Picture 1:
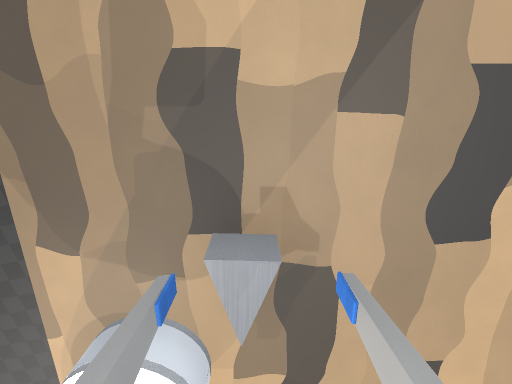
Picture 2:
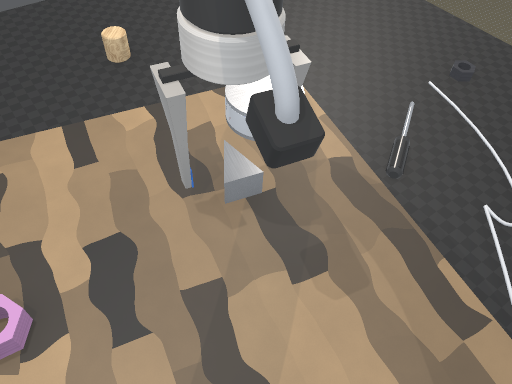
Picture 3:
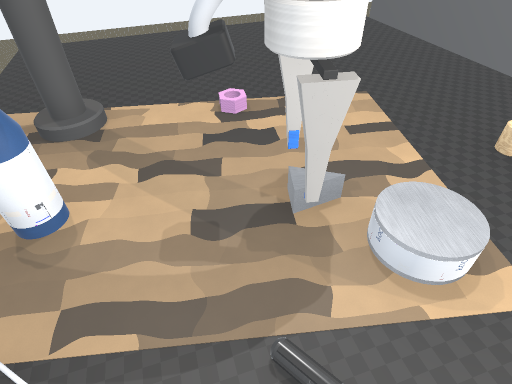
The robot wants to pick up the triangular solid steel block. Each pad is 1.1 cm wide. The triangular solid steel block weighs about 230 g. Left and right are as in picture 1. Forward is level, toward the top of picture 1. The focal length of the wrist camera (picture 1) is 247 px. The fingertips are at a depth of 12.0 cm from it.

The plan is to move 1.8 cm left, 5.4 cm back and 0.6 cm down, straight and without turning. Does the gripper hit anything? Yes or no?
Yes

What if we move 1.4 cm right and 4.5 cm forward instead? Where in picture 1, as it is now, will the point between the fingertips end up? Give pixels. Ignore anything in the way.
[288, 192]

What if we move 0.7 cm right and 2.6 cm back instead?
[269, 326]
